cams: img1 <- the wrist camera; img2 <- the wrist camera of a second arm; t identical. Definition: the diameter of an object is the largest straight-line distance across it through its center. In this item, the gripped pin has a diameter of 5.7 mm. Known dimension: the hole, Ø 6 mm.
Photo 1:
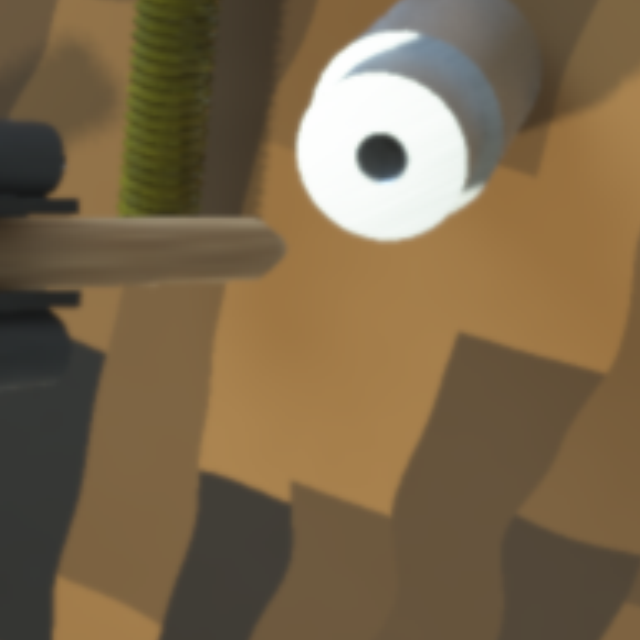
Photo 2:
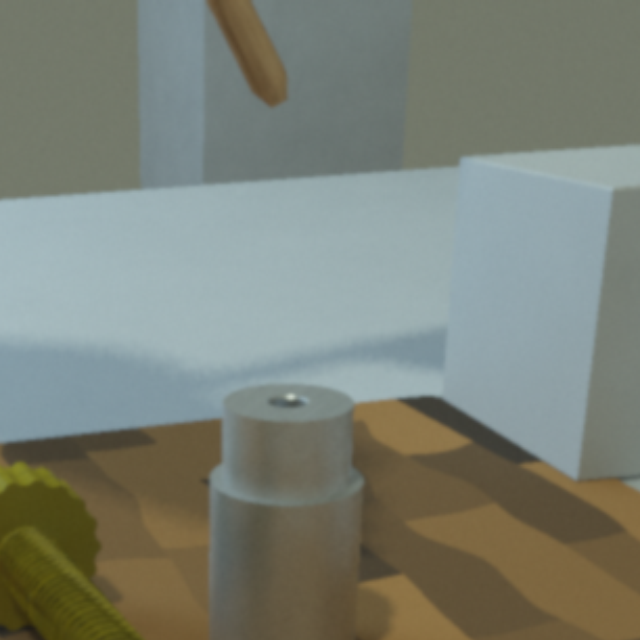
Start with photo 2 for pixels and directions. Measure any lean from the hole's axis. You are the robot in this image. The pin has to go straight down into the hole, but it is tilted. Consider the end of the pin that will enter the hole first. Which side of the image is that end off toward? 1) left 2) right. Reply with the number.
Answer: 2
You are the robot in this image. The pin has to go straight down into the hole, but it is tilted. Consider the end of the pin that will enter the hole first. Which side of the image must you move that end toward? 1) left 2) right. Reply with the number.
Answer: 1
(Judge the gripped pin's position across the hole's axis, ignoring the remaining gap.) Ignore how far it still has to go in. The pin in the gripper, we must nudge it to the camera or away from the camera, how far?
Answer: To the camera, 4 mm.
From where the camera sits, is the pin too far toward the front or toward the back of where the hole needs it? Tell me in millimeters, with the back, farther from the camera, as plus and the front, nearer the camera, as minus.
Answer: +4 mm
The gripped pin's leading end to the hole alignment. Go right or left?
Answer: Right
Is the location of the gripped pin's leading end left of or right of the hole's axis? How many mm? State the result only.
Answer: Left, 2 mm
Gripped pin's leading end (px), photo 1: [275, 248]
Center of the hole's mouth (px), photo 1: [381, 158]
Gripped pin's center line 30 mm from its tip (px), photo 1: [33, 253]
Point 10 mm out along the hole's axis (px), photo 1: [360, 183]
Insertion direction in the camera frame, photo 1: [0.23, -0.37, 0.90]
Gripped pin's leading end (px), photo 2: [279, 103]
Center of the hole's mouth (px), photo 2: [287, 401]
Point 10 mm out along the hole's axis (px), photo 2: [289, 339]
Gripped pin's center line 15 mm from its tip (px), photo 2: [233, 9]
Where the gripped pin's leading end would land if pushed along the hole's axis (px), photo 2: [273, 393]
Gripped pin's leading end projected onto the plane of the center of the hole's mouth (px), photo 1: [388, 118]
